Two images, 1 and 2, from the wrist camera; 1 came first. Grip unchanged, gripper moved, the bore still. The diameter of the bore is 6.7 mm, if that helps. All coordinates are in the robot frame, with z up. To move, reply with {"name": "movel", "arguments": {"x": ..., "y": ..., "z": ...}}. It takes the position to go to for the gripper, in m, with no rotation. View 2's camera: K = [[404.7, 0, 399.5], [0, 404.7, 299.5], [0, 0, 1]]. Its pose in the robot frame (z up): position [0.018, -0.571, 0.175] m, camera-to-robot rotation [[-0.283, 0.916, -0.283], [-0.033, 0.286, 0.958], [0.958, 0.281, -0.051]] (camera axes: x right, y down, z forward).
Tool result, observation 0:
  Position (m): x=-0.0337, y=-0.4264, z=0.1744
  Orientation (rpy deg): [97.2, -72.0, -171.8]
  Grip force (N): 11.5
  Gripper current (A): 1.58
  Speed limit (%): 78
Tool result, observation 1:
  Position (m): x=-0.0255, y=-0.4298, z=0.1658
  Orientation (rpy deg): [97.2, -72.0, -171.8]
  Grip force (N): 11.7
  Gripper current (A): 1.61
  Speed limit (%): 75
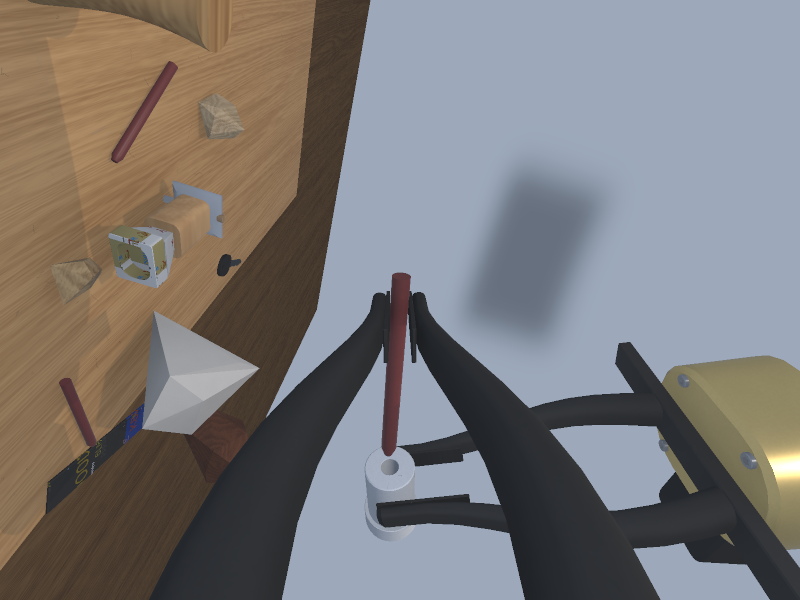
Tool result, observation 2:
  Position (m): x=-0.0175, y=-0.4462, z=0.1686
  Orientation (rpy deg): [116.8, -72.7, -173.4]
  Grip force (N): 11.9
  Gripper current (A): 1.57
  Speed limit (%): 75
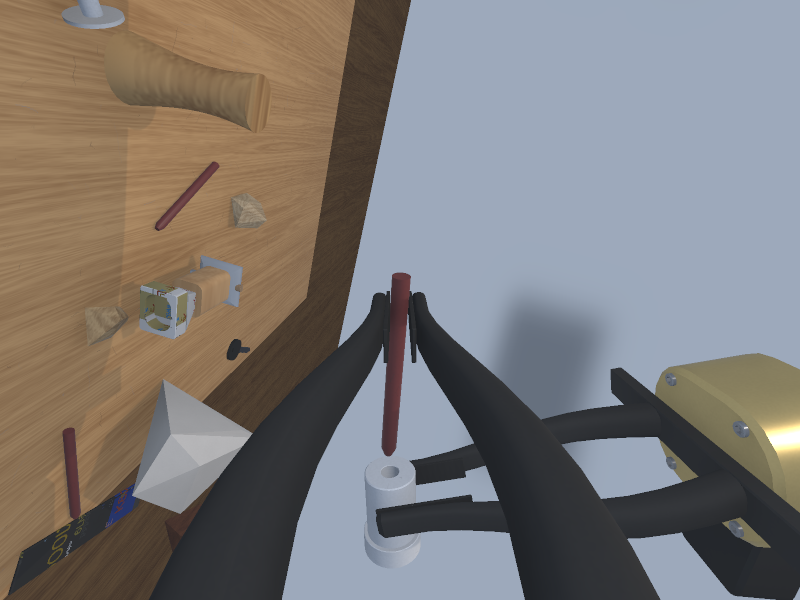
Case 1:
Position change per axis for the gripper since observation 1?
x=0.0080, y=-0.0164, z=0.0028
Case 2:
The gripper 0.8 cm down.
{"name": "movel", "arguments": {"x": -0.0175, "y": -0.4462, "z": 0.1606}}
